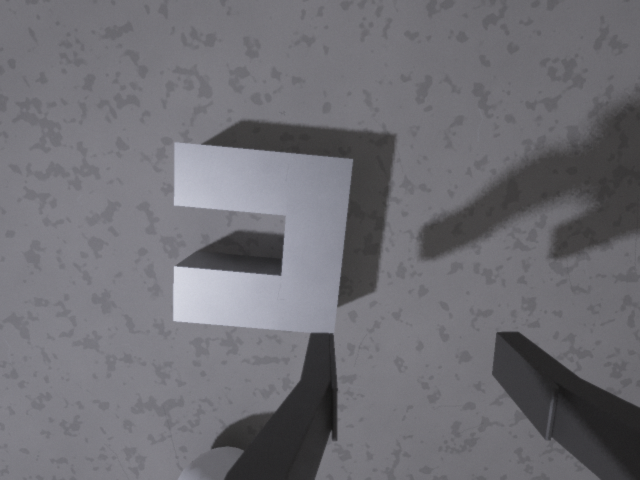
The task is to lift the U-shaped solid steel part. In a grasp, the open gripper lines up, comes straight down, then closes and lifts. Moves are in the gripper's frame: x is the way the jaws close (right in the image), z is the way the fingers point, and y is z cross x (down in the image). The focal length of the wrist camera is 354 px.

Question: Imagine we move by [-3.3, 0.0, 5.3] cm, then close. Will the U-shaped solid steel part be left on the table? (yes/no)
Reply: yes
